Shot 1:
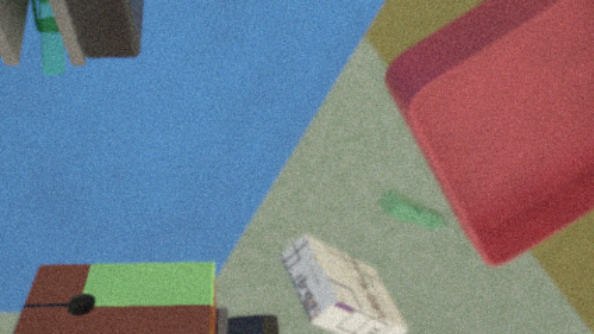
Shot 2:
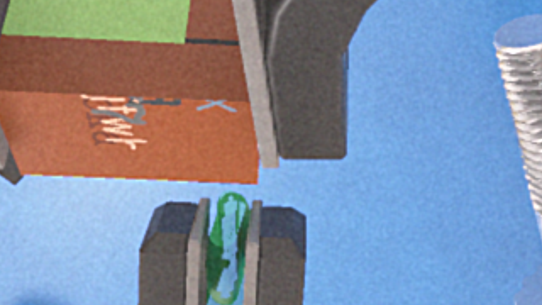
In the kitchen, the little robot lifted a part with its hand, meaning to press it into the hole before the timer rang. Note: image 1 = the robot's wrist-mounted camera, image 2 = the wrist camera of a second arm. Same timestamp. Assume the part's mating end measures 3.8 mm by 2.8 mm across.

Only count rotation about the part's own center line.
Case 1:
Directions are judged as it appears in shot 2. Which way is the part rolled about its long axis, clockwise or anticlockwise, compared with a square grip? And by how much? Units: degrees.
Clockwise, 12.0°
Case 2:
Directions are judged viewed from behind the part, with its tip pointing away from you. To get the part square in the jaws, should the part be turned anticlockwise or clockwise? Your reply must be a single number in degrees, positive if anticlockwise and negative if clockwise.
-12.0
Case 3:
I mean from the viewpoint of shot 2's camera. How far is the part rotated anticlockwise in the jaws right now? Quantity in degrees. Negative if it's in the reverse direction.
-12.0
